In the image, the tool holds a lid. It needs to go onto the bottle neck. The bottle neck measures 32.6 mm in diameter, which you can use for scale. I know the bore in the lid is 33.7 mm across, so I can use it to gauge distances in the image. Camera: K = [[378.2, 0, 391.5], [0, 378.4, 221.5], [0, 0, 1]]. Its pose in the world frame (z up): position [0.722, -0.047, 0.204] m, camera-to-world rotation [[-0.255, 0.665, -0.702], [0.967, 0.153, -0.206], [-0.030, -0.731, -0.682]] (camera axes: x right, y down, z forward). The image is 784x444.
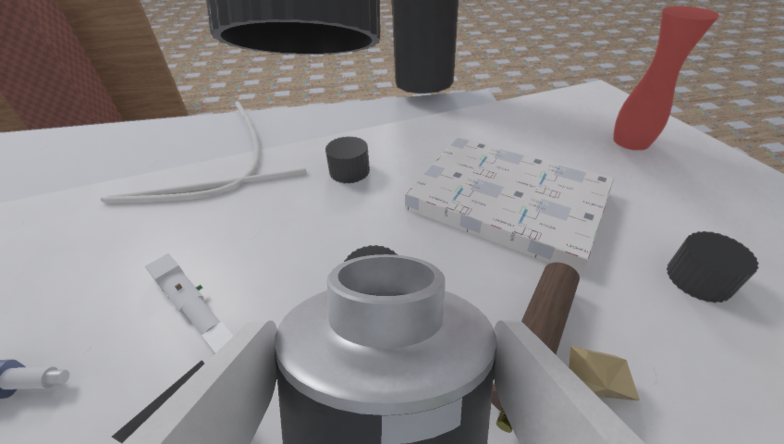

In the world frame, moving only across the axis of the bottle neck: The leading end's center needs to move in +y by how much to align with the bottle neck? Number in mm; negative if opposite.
19.5
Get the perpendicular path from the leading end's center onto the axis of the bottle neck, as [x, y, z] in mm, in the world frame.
[-6.2, 19.5, -1.3]
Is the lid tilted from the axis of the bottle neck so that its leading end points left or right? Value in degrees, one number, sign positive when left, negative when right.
-1
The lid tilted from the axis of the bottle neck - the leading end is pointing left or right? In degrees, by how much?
1° right
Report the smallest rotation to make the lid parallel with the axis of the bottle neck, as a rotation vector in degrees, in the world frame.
[-1, 1, -1]
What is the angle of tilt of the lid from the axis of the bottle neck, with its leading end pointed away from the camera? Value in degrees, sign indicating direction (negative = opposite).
-1
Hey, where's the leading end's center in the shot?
[299, 40]
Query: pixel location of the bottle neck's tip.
[386, 274]
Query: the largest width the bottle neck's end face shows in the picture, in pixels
113
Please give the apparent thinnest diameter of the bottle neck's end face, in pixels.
46
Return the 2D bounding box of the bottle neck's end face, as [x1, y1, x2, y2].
[329, 254, 442, 300]
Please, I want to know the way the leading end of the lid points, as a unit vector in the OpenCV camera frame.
[0.01, 0.97, 0.25]
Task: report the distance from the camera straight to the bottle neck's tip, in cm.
10.6 cm
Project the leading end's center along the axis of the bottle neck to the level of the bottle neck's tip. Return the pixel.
[311, 275]
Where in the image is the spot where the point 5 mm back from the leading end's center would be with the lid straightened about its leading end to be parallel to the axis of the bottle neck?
[298, 16]
